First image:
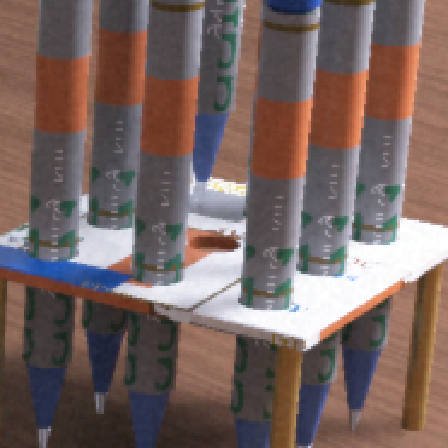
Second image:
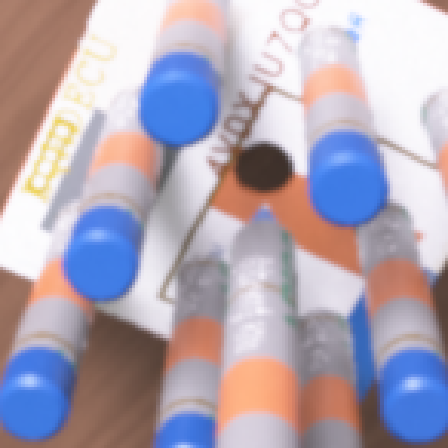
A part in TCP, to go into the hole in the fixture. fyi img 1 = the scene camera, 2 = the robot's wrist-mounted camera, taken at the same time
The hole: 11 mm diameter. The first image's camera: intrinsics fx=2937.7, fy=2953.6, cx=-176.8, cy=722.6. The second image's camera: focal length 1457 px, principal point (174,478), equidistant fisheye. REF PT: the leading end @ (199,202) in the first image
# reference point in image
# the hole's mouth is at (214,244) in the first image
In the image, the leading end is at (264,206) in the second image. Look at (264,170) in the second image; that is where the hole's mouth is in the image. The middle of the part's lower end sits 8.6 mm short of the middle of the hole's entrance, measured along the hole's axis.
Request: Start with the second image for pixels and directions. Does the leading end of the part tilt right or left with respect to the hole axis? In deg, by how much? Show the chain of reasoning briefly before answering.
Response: Leading end at (264,206)
50 mm back along its center line: (261,328)
If it were straight, that would be at (264,332)
The difference has a component of 2.6 px left
At about 6.98 px/mm, that's 2.6 / 6.98 = 0.4 mm
Its back end leans asin(0.4 / 50) = 0° that way
=> 0 deg
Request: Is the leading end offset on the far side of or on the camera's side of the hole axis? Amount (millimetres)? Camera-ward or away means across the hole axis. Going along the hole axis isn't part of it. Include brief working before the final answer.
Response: The second image: leading end at (264,206), hole at (264,170)
The first image: leading end at (199,202), hole at (214,244)
Let g be the gap along the axis, d the offset away from the second image's camera, and s the offset to the right in the second image
s ≈ 0.0 mm
In the second image it looks 6.4 mm out along the axis: 0.34 g + 0.94 d = 6.4
In the first image it looks 8.2 mm out along the axis: 0.95 g - 0.32 s = 8.2
Solving: g = 8.6 mm, d = 3.7 mm
=> 3.7 mm to the far side
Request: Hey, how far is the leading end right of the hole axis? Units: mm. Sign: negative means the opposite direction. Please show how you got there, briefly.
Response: Leading end at (264,206), hole at (264,170)
Gap along the axis ≈ 8.6 mm
Pushed straight in, it lands at (264,189)
Its miss has a component of 0.2 px left
Scale that way ≈ 5.59 px/mm
Offset = 0.2 / 5.59 = 0.0 mm
=> 0.0
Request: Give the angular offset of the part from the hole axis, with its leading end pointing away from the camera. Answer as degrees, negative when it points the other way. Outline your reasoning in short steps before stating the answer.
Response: If it were straight, the part would be seen about 21° from end-on
It's seen about 20° from end-on
Its back end leans 21 - 20 = 1° towards the camera, so its leading end points away from the camera
=> +1
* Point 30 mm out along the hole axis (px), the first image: (225,101)
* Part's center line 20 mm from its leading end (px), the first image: (208,107)
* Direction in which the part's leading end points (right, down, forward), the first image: [-0.03, 0.88, 0.47]
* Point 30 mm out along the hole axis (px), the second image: (264,233)
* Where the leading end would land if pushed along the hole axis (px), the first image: (196,243)
